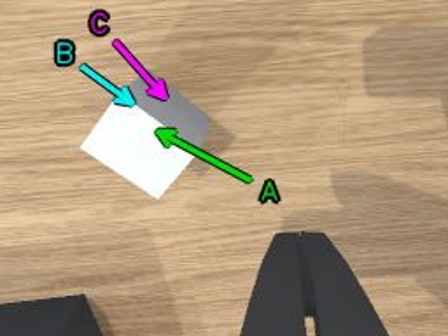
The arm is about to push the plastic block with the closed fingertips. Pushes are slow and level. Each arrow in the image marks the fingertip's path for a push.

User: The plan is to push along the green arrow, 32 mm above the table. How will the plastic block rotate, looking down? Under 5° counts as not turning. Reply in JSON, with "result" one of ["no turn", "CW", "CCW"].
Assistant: {"result": "CCW"}
